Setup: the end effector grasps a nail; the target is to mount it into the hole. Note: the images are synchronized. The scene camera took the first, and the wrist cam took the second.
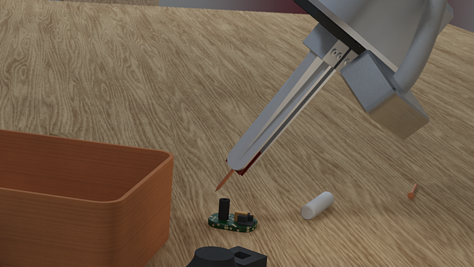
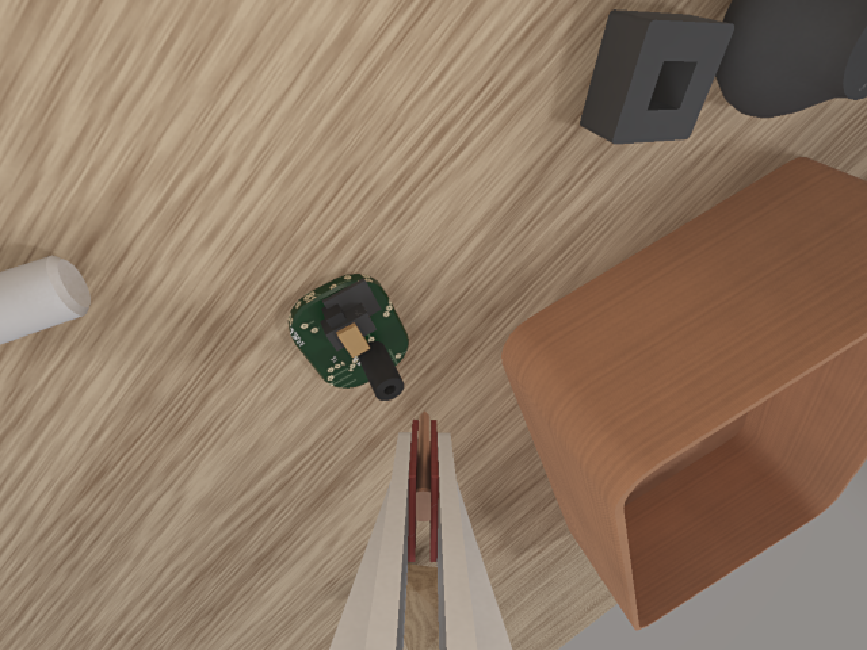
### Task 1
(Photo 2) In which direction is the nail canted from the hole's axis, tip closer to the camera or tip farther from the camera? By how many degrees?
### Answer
33° farther
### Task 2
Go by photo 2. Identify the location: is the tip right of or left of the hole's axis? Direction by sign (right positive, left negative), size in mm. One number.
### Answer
4.9
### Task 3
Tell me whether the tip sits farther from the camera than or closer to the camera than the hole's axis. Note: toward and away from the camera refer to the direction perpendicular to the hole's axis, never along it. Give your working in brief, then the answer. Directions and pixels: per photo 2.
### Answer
Photo 2: tip at [424, 411], hole at [389, 389]
Photo 1: tip at [215, 191], hole at [224, 199]
Let g be the gap along the axis, d the offset away from photo 2's camera, and s the offset to the right in photo 2
s ≈ 4.9 mm
In photo 2 it looks 8.1 mm out along the axis: 0.77 g + 0.64 d - 0.02 s = 8.1
In photo 1 it looks -6.8 mm across the axis (right is positive): -0.96 d - 0.29 s = -6.8
Solving: g = 6.0 mm, d = 5.6 mm
Answer: farther
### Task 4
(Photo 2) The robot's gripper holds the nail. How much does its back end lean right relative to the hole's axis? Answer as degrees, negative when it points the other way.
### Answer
-12
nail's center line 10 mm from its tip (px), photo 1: [224, 180]
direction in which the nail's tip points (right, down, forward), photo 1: [-0.63, 0.76, 0.14]
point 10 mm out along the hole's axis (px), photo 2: [405, 421]
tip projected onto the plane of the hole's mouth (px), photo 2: [415, 393]
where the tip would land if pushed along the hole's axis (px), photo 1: [214, 200]
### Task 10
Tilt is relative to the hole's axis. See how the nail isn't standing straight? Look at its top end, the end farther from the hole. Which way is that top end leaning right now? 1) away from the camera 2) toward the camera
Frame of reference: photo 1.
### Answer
1
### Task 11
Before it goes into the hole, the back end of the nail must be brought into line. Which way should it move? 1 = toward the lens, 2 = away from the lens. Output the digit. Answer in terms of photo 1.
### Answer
1
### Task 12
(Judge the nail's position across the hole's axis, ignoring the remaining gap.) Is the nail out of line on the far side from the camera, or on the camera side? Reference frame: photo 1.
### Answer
On the camera side, 3.0 mm.
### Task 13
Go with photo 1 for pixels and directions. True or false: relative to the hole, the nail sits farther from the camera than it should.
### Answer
False
